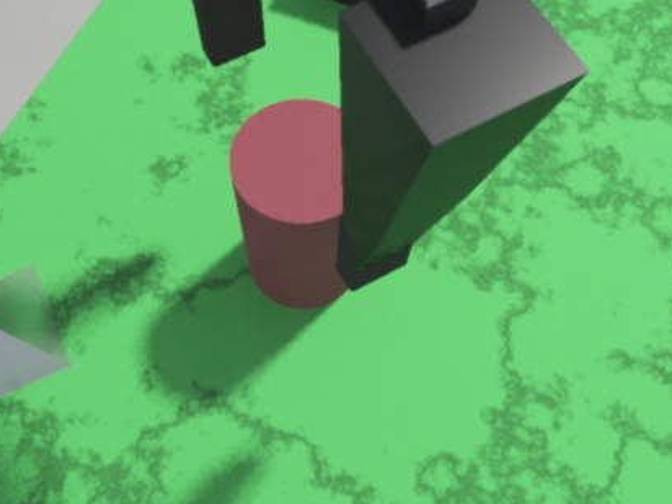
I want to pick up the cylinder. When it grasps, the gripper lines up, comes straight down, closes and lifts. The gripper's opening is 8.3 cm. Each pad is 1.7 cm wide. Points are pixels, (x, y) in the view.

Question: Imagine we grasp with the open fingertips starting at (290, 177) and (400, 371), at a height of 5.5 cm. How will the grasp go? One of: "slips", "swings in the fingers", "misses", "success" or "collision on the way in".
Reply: collision on the way in
